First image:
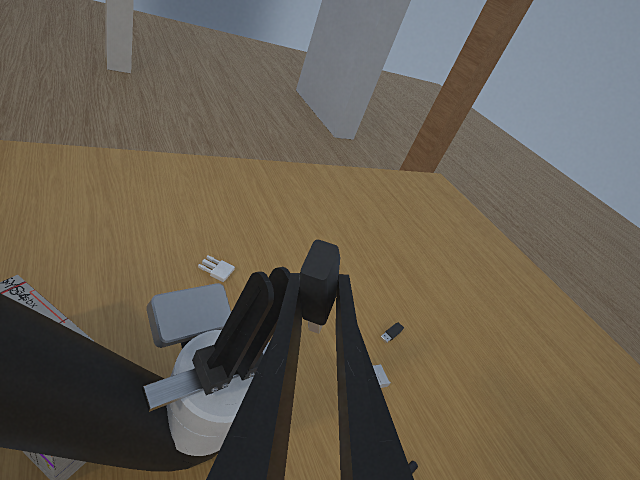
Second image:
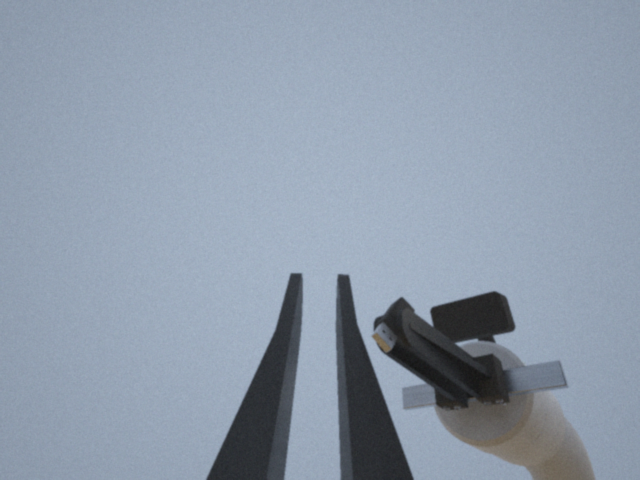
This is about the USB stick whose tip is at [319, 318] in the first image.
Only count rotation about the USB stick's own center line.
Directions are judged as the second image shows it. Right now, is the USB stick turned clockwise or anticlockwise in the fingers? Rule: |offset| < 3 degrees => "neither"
anticlockwise
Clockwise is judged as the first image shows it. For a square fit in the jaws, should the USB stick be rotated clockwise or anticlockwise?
anticlockwise
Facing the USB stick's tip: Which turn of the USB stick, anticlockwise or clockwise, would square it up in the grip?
clockwise
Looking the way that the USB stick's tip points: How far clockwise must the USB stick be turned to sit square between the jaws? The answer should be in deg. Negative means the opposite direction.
-19
